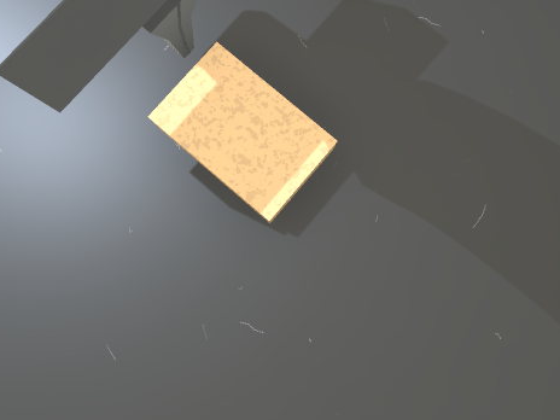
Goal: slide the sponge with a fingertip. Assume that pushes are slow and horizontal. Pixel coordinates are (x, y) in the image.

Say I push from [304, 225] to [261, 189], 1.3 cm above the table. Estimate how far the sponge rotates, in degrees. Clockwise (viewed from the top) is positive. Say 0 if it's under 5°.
6
